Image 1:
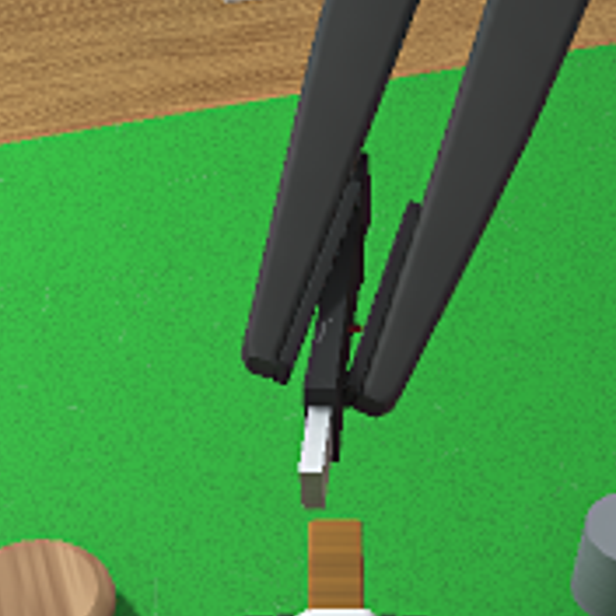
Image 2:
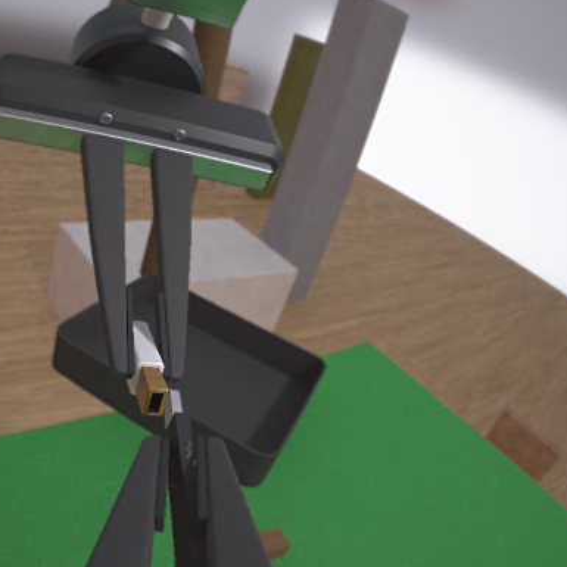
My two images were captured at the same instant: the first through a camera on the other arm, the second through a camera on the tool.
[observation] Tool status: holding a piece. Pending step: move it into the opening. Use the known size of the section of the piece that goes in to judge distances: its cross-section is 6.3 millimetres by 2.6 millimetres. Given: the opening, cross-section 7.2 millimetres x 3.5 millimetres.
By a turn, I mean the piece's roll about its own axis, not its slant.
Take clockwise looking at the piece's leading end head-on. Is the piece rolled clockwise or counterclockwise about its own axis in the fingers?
counterclockwise
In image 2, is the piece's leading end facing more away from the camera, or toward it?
away
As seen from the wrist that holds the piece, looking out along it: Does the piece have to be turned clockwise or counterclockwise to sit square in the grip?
counterclockwise
